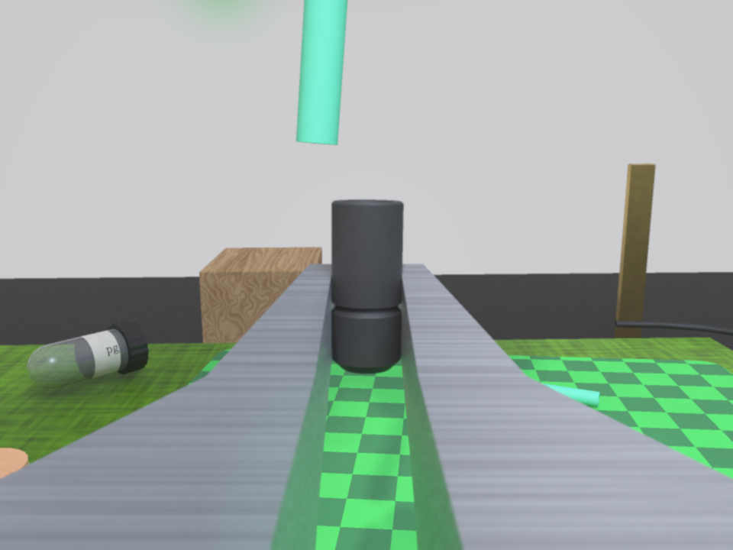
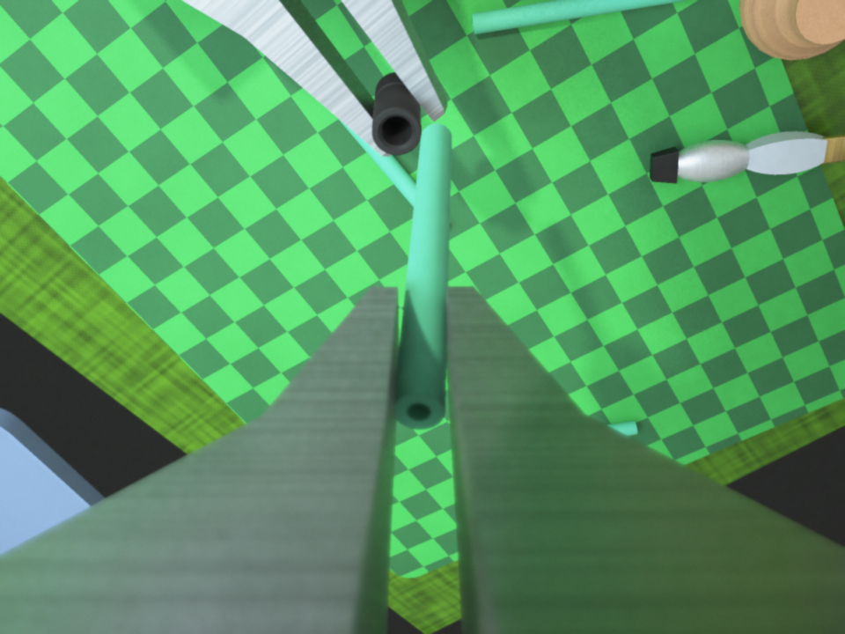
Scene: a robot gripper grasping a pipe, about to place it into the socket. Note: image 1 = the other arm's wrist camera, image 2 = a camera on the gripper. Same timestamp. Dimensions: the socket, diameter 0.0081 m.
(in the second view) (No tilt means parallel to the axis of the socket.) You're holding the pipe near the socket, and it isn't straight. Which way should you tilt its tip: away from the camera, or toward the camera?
away
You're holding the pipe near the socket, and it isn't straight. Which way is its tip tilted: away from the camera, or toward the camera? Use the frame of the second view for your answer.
toward
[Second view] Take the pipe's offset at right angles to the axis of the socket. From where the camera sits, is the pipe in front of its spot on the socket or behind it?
in front
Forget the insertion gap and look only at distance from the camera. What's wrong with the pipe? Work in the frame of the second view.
Too close to the camera.
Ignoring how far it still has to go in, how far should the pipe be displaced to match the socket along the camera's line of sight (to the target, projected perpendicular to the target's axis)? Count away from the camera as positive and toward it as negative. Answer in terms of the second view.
+2 mm
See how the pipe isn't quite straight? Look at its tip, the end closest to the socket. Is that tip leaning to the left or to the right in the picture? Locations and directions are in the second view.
Right
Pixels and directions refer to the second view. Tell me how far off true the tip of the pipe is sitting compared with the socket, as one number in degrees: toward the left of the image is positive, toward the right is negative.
-4°
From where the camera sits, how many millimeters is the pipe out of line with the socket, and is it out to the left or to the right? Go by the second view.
10 mm, to the right
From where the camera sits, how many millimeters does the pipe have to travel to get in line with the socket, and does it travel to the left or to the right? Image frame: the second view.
10 mm, to the left
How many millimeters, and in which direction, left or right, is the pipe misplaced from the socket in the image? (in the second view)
10 mm, right
